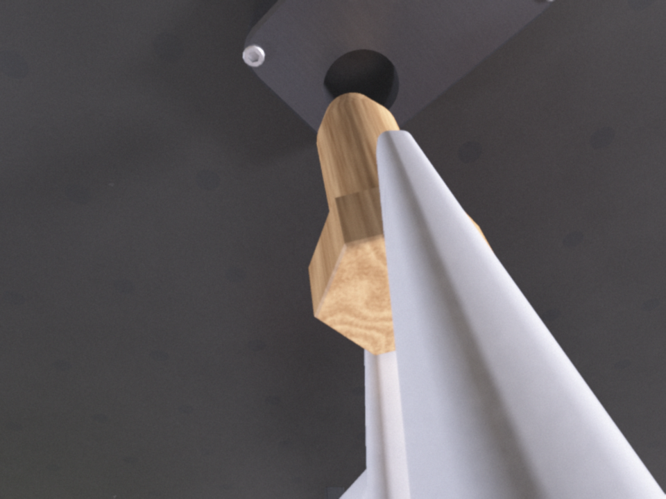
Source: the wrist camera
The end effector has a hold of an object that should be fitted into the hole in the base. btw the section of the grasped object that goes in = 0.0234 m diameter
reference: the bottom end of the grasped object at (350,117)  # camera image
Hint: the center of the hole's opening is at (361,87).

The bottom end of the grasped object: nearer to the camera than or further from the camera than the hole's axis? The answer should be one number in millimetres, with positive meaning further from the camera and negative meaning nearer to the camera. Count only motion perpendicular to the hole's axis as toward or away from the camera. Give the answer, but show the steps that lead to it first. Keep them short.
Leading end at (350,117), hole at (361,87)
Gap along the axis ≈ 17.7 mm
Pushed straight in, it lands at (346,93)
Its miss has a component of 1.9 px further from the camera
Scale that way ≈ 2.88 px/mm
Offset = 1.9 / 2.88 = 0.7 mm
=> +0.7

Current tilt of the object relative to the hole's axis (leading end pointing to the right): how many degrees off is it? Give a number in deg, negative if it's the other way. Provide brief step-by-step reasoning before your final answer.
Leading end at (350,117)
30 mm back along its center line: (367,168)
If it were straight, that would be at (360,170)
The difference has a component of 6.8 px to the right
At about 3.85 px/mm, that's 6.8 / 3.85 = 1.8 mm
Its tail end leans asin(1.8 / 30) = 3° that way, so its leading end points to the left
=> -3

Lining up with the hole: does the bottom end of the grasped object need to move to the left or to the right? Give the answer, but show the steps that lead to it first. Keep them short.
Leading end at (350,117), hole at (361,87)
Gap along the axis ≈ 17.7 mm
Pushed straight in, it lands at (346,93)
Its miss has a component of 16.0 px to the left
Scale that way ≈ 3.04 px/mm
Offset = 16.0 / 3.04 = 5.3 mm
=> right
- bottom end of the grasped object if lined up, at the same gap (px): (367,111)
